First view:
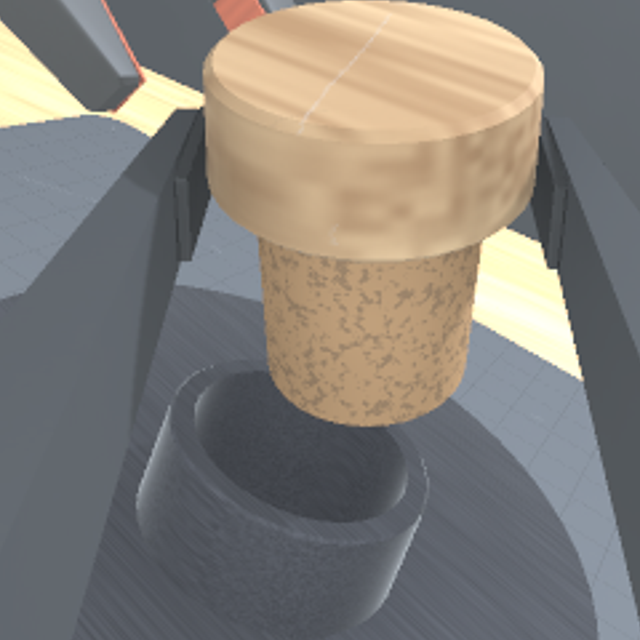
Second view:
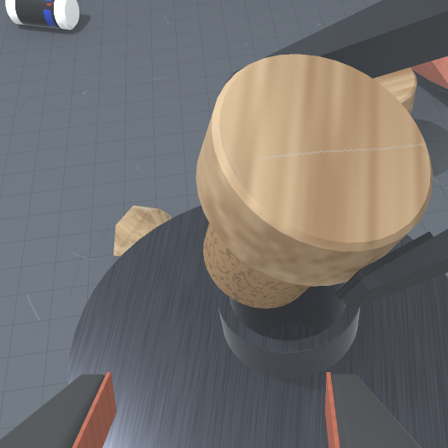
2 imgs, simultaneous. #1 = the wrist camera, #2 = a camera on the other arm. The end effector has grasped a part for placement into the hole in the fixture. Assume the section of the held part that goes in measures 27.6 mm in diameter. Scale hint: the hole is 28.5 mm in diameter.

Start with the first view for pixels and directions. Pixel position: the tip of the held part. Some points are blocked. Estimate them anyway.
(367, 353)
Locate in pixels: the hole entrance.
(302, 439)
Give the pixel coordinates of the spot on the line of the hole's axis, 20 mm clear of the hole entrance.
(357, 302)
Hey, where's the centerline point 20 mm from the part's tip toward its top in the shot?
(370, 221)
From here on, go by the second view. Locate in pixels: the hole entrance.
(288, 287)
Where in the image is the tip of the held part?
(259, 255)
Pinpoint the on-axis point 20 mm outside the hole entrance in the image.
(286, 234)
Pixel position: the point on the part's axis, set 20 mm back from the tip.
(287, 210)
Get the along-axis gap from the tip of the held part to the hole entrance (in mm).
11.6
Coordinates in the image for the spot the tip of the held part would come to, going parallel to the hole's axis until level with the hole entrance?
(262, 284)
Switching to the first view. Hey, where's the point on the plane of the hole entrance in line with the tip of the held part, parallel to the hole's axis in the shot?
(336, 429)
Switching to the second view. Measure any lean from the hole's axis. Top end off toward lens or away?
toward
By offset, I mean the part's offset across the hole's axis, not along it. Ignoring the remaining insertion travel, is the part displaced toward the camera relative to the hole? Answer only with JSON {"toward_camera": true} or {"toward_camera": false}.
{"toward_camera": false}
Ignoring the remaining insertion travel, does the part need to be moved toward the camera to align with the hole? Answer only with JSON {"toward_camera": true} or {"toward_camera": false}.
{"toward_camera": true}
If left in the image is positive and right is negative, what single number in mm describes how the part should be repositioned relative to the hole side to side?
-6.1 mm
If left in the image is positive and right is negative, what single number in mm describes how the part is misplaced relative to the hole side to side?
+6.1 mm
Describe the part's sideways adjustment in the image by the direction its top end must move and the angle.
Left, 19°
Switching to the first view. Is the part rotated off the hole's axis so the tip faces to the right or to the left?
Right
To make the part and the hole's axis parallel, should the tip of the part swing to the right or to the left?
Left
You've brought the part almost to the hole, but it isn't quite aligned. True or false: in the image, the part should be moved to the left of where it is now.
True
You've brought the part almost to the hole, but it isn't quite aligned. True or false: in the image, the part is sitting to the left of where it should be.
False
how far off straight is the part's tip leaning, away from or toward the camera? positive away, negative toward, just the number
+14°
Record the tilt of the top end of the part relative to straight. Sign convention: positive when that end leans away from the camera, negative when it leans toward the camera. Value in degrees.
-14°
